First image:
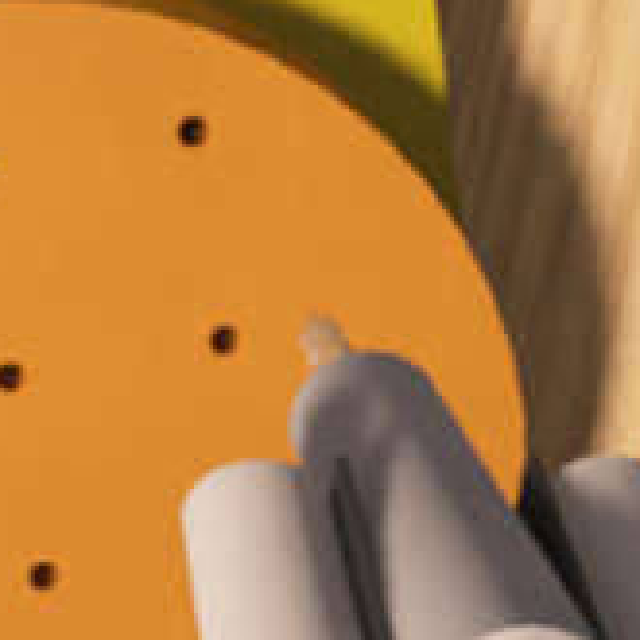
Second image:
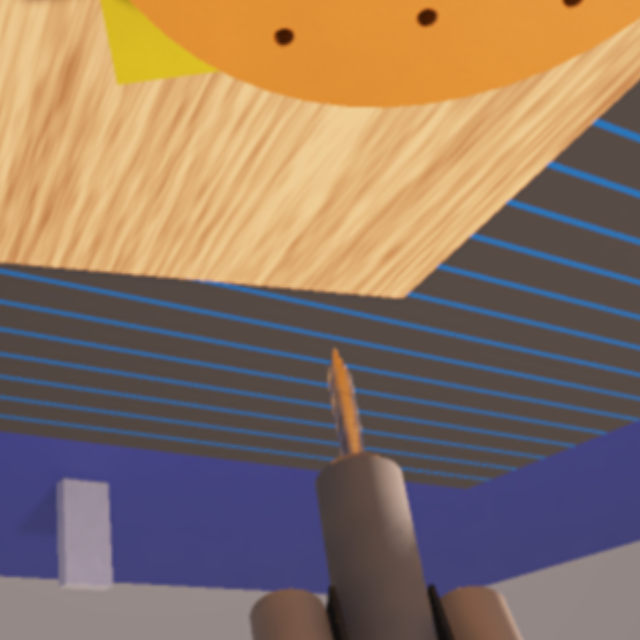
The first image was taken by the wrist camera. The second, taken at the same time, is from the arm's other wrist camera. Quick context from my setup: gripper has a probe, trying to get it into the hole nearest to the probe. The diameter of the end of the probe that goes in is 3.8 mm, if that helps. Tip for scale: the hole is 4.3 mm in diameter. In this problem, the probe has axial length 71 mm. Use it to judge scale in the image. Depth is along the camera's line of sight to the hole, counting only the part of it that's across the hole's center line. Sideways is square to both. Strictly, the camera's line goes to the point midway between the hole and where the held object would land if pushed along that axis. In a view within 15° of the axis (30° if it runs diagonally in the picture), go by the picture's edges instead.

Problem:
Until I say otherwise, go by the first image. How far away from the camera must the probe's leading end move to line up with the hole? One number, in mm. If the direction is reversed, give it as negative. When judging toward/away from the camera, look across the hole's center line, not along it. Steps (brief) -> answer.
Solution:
The first image: tip at (309, 314), hole at (194, 132)
The second image: tip at (334, 350), hole at (283, 37)
Let g be the gap along the axis, d the offset away from the first image's camera, and s the offset to the right in the first image
s ≈ 2.3 mm
In the first image it looks 19.9 mm out along the axis: 0.3 g + 0.95 d - 0.01 s = 19.9
In the second image it looks 50.7 mm out along the axis: 0.57 g - 0.81 d + 0.16 s = 50.7
Solving: g = 81.5 mm, d = -4.8 mm
Answer: +4.8

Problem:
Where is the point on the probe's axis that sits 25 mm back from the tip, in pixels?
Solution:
(367, 424)

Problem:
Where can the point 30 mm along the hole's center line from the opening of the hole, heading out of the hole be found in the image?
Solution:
(227, 200)

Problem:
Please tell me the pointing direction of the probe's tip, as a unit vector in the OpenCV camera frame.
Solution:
[-0.04, -0.18, 0.98]

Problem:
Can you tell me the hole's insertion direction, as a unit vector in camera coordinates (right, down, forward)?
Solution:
[-0.04, -0.18, 0.98]

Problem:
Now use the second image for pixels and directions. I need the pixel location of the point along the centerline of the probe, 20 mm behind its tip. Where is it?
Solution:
(353, 452)

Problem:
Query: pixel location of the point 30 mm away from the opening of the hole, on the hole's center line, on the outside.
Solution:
(300, 127)

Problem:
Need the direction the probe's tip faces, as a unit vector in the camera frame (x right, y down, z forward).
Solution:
[-0.03, -0.75, 0.66]

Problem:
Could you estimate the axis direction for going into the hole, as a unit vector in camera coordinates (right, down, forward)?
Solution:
[-0.03, -0.75, 0.66]

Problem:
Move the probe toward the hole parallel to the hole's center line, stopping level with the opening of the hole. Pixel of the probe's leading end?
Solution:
(280, 58)

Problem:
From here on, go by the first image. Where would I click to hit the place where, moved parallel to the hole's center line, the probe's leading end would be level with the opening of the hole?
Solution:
(194, 94)

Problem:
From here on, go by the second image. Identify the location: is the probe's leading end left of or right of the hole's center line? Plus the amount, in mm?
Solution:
1.4 mm left
